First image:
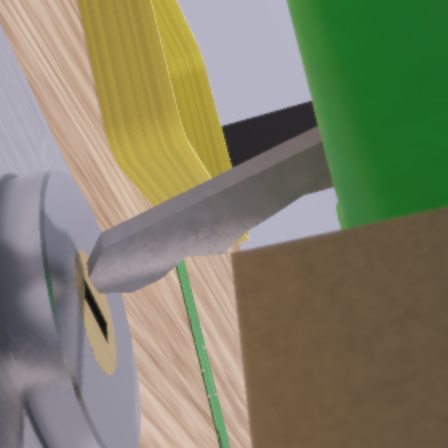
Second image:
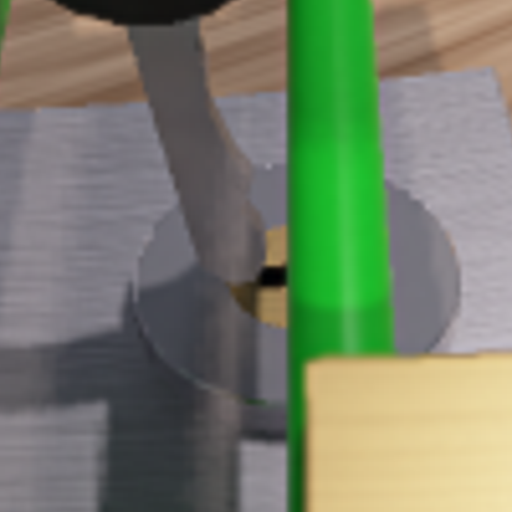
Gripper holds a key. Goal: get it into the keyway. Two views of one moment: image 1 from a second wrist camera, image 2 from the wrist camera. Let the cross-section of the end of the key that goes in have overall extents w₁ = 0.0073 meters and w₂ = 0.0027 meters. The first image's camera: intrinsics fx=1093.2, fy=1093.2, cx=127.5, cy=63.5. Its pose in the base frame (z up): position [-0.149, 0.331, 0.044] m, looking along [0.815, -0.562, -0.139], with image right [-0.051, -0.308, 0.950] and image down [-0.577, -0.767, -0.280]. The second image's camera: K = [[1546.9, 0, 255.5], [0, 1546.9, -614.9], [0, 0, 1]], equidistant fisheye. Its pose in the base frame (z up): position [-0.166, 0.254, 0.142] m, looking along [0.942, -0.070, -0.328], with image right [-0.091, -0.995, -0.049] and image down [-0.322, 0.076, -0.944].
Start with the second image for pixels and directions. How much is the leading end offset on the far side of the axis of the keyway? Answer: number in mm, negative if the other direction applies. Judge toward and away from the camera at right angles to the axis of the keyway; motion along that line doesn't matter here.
-0.3
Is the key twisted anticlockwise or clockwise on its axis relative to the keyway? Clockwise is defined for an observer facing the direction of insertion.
clockwise
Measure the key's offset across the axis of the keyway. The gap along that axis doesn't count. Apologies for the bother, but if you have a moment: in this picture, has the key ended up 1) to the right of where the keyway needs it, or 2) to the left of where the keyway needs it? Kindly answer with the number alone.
2
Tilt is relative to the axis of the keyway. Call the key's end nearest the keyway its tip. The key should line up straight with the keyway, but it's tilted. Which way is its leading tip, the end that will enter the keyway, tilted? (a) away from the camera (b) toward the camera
b
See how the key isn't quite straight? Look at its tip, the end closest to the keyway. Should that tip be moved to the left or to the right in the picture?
Left
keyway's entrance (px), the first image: (95, 311)
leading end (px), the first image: (92, 278)
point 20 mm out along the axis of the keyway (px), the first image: (279, 263)
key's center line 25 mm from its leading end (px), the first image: (312, 170)
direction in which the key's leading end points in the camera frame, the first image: [-0.89, 0.45, 0.11]
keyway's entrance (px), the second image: (296, 275)
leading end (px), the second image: (244, 273)
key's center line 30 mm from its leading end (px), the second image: (175, 37)
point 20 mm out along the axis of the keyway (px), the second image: (289, 141)
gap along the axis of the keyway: 1.4 mm
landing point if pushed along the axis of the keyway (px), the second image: (244, 281)
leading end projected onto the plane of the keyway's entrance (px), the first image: (80, 281)
